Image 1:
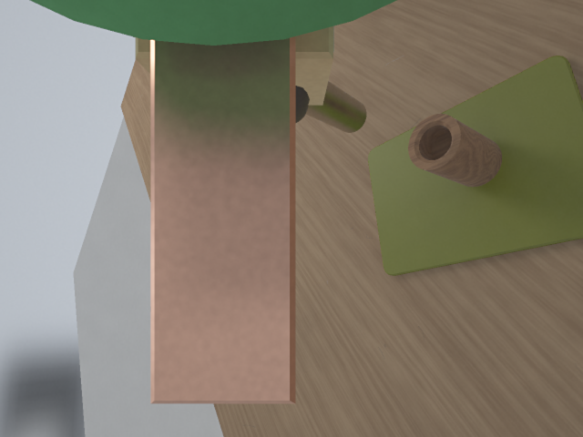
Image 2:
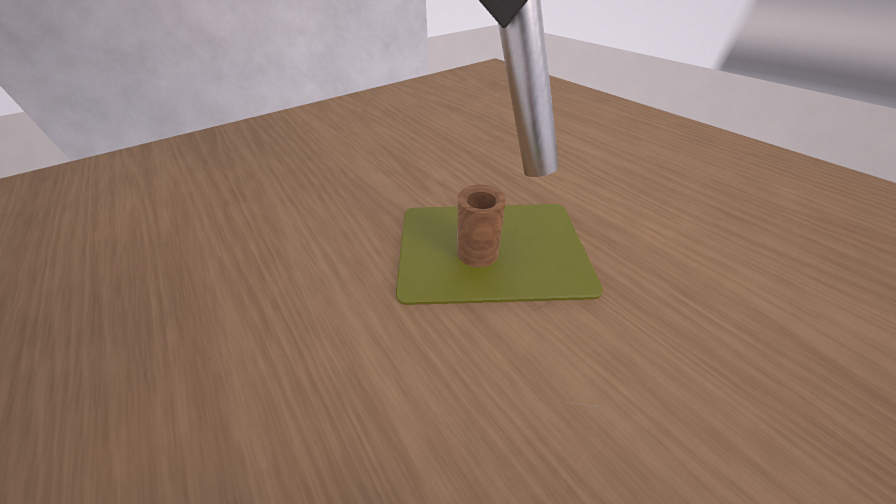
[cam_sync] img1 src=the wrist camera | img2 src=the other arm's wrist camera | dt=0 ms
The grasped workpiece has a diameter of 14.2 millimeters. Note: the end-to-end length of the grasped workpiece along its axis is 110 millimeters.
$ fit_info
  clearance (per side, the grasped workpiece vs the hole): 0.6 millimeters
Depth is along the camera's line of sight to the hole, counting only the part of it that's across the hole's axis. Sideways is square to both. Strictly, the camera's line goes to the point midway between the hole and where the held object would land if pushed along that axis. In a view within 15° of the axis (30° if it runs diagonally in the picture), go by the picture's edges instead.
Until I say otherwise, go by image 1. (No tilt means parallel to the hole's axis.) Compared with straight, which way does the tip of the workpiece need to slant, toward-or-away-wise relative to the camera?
Toward the camera

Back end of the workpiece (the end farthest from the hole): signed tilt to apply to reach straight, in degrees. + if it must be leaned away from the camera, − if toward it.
20°

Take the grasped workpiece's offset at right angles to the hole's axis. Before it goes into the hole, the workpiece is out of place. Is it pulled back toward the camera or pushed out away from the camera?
Pushed out

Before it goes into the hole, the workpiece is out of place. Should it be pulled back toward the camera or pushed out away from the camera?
Pulled back
